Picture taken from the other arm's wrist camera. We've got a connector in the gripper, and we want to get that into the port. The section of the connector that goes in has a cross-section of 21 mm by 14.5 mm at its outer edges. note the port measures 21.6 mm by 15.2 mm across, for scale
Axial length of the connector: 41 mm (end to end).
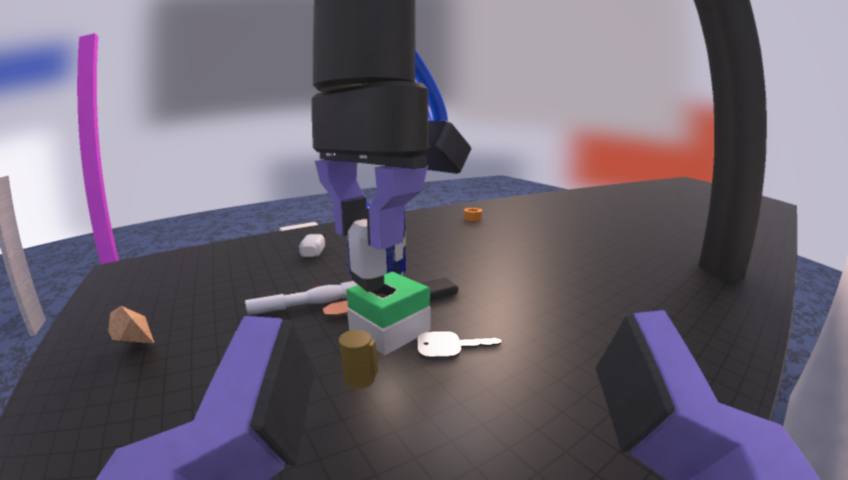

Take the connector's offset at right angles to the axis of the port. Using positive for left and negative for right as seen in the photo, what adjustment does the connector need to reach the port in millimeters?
-7.3 mm
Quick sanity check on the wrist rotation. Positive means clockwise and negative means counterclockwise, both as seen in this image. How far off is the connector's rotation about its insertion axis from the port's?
10°
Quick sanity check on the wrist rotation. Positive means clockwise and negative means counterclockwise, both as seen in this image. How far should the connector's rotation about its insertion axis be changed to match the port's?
-10°
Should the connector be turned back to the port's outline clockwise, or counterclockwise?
counterclockwise
